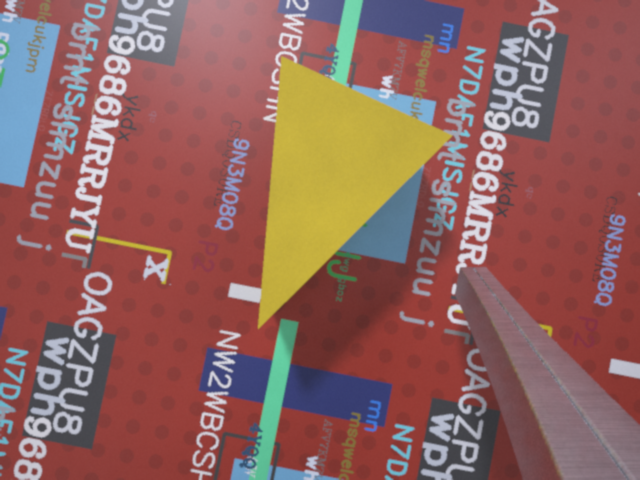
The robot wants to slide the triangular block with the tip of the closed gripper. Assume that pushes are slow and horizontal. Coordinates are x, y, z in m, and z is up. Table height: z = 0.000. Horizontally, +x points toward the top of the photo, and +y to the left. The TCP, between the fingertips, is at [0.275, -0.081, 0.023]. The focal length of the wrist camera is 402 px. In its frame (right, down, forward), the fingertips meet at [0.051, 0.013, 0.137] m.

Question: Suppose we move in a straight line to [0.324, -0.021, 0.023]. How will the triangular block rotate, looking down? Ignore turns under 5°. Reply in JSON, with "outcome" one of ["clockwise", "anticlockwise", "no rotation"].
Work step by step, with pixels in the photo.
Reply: The push goes from [468, 279] to [293, 136].
In the photo, it goes mostly left.
The center of mass is at [328, 183].
The push's line passes above the center of mass.
Pushing left, above the center of mass, turns it counterclockwise.
Answer: {"outcome": "anticlockwise"}

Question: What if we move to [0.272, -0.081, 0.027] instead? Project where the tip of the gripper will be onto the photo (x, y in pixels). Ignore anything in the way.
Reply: [474, 290]

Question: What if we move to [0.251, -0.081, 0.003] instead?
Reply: [449, 338]
